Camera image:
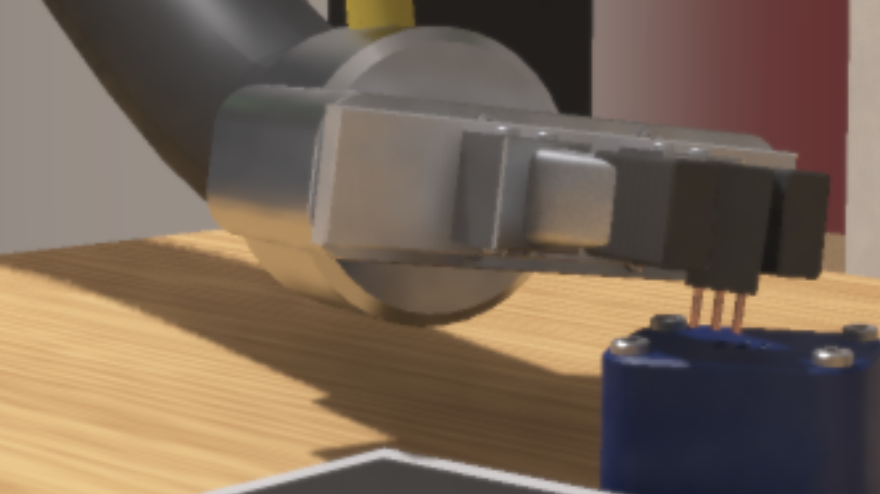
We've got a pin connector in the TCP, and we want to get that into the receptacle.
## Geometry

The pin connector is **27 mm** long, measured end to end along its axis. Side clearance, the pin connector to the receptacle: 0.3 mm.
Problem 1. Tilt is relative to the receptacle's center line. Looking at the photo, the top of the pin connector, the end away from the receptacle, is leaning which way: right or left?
right

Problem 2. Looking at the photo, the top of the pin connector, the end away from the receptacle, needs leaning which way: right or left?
left

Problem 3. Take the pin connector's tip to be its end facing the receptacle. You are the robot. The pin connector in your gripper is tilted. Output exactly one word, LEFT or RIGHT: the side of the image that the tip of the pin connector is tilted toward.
LEFT

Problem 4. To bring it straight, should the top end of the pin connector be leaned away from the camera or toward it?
Lean it 9 degrees toward the camera.

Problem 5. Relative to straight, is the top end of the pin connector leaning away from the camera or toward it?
It leans 9 degrees away from the camera.

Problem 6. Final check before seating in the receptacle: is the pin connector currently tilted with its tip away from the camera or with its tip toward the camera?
It is tilted with its tip 9° toward the camera.

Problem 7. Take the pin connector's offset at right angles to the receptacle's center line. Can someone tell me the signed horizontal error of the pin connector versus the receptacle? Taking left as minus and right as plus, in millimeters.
-4.6 mm

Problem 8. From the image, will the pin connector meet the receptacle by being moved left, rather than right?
No
